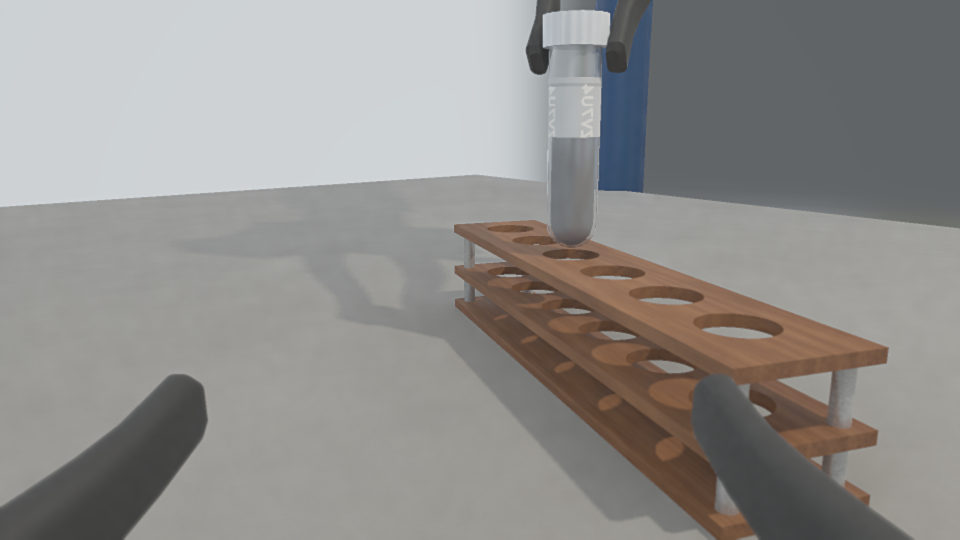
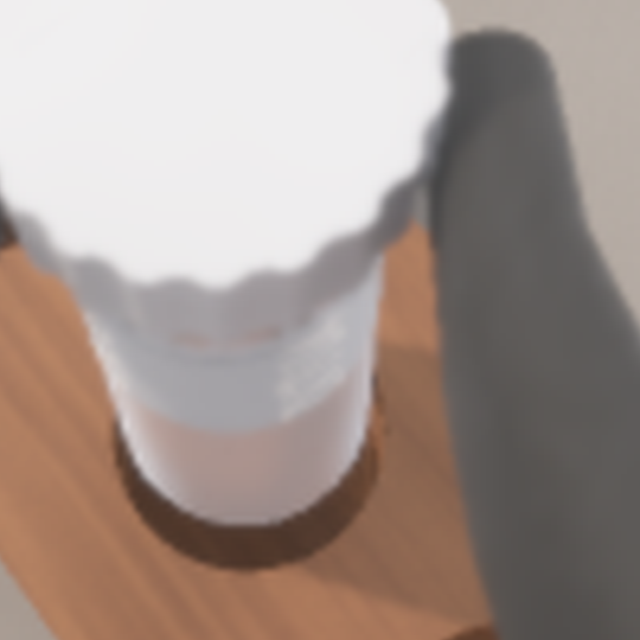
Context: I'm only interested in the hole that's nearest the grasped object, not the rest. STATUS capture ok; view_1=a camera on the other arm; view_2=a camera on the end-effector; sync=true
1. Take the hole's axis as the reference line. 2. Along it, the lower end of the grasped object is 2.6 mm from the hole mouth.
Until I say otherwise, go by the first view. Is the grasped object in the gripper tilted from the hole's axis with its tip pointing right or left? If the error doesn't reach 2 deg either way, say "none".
none
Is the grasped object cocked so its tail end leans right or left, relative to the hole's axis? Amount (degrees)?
0 deg
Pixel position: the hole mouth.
(570, 254)
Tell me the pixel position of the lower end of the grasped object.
(571, 247)
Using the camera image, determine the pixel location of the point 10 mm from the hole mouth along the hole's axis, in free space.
(571, 226)
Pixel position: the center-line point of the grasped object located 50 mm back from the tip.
(574, 101)
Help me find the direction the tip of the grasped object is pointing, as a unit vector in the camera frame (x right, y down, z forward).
[0.01, 0.98, 0.22]
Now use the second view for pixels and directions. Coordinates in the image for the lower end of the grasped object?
(248, 420)
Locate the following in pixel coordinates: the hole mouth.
(249, 428)
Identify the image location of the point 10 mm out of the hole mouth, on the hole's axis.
(245, 397)
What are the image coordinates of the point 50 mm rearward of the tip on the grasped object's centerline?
(224, 222)
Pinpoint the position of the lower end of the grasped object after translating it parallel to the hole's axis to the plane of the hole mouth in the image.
(249, 428)
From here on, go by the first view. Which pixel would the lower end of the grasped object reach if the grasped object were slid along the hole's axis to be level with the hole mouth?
(570, 254)
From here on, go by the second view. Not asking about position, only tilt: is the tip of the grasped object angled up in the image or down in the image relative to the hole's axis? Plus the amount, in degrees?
0 deg
